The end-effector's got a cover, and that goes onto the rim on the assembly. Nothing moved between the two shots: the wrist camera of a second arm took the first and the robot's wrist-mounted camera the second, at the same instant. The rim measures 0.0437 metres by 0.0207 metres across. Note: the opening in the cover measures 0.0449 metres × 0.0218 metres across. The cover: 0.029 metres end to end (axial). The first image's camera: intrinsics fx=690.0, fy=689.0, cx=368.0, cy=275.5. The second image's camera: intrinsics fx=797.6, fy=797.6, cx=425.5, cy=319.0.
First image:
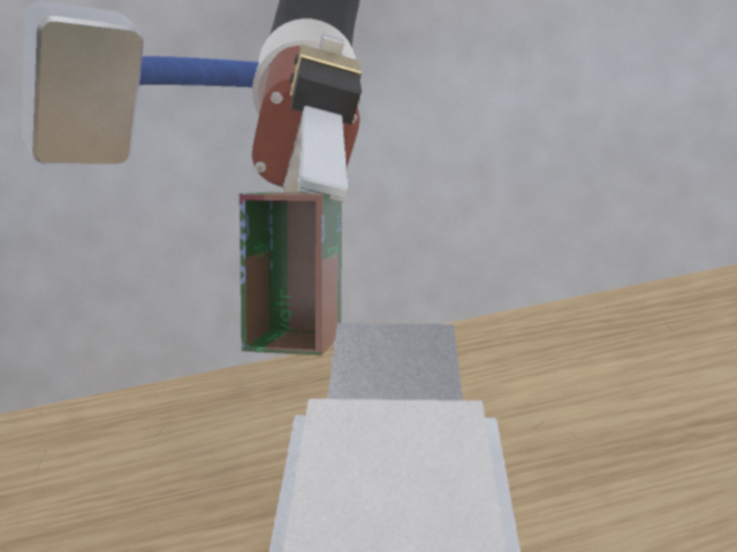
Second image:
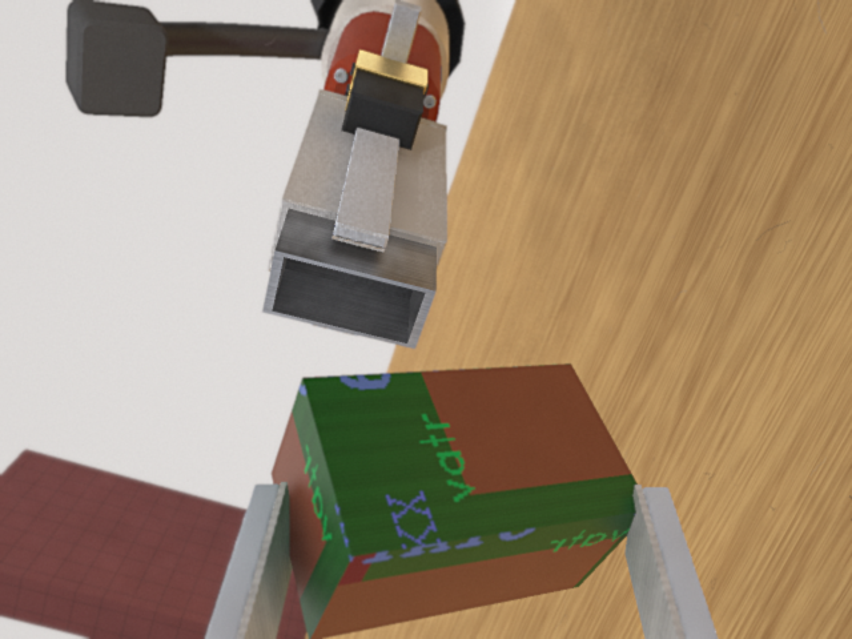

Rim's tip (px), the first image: (394, 416)
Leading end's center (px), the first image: (280, 275)
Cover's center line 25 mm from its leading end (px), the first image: (301, 265)
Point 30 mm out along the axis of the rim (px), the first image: (395, 328)
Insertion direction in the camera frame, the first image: [-0.04, 0.51, -0.86]
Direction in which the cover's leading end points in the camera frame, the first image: [-0.17, 0.14, -0.98]
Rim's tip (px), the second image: (347, 302)
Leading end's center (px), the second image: (422, 416)
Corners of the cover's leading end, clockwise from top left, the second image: (301, 375), (570, 362), (514, 446), (270, 471)
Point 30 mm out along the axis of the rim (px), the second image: (335, 373)
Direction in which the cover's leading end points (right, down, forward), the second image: [-0.31, -0.73, 0.61]
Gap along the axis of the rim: 75.8 mm
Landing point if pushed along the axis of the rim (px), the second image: (429, 205)
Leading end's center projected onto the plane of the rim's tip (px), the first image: (226, 461)

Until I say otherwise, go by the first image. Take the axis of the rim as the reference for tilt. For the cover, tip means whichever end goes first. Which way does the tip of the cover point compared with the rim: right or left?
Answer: Left

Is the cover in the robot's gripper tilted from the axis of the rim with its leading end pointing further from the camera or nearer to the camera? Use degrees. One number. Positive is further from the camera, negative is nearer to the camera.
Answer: -21

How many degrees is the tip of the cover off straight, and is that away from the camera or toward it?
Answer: 21°, toward the camera

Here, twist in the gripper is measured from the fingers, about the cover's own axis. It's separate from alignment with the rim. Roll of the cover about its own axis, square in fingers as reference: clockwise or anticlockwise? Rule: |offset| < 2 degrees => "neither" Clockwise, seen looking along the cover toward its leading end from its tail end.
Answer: Clockwise

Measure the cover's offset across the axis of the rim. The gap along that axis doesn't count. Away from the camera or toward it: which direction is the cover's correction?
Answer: Toward the camera.

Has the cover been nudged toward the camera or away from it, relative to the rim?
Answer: Away from it

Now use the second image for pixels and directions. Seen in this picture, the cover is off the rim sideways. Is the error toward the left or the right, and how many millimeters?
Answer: Toward the right, 18.2 mm

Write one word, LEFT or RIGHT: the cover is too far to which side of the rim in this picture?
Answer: RIGHT
